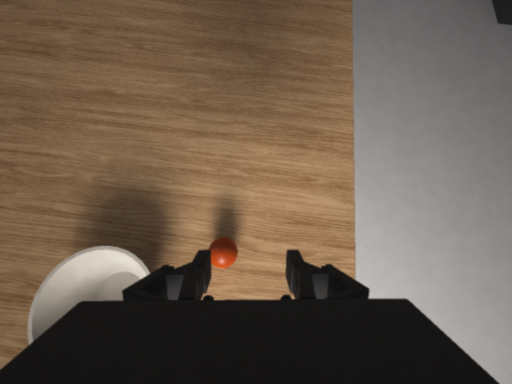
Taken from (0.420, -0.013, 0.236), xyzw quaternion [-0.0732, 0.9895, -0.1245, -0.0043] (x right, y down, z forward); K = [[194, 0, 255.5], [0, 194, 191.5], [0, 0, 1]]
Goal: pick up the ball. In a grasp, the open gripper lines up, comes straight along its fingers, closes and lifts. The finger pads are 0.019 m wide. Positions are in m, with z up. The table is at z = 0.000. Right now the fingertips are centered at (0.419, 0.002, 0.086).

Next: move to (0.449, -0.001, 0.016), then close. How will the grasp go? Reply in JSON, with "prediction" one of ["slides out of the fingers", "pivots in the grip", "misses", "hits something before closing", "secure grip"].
{"prediction": "secure grip"}

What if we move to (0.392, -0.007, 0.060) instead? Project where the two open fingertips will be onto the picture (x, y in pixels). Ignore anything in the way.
(251, 254) and (313, 253)

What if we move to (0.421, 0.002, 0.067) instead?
(213, 260) and (279, 260)

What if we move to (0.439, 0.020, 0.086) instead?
(178, 285) and (255, 285)
